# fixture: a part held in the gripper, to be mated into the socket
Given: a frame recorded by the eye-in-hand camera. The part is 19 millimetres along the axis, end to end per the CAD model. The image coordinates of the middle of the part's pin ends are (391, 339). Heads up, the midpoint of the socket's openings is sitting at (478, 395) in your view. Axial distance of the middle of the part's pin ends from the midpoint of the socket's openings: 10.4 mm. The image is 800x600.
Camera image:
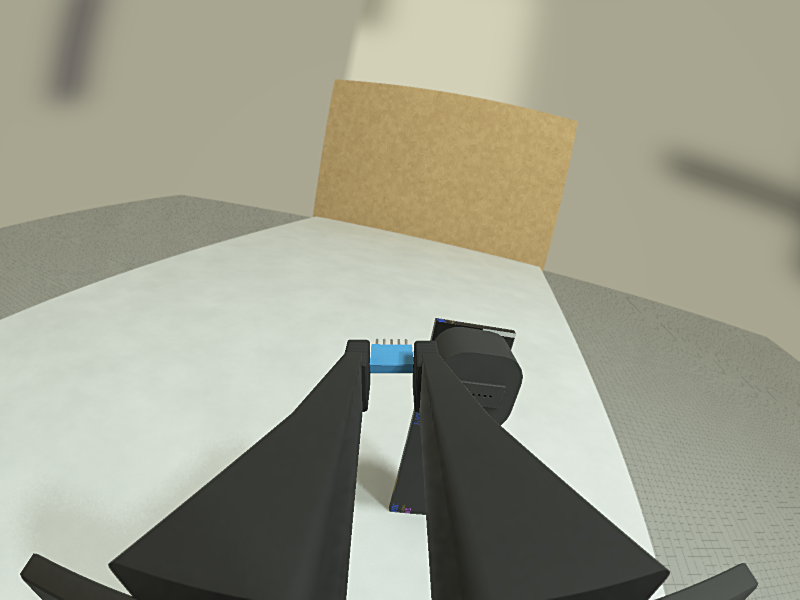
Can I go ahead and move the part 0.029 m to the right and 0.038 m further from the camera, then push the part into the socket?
No. Tilt the part's back end 3 degrees nearer to the camera, pivoting on its tip. Turn it 9 degrees clockwise, as seen from its back end. Then make that move, and guide it straight in.
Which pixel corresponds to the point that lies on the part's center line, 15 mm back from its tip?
(391, 362)
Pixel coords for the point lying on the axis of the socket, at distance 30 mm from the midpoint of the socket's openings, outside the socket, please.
(493, 441)
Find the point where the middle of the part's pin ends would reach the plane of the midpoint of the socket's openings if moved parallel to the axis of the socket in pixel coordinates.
(391, 327)
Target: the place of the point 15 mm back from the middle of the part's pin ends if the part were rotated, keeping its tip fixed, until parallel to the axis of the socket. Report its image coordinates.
(391, 360)
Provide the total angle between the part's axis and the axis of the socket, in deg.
3 degrees
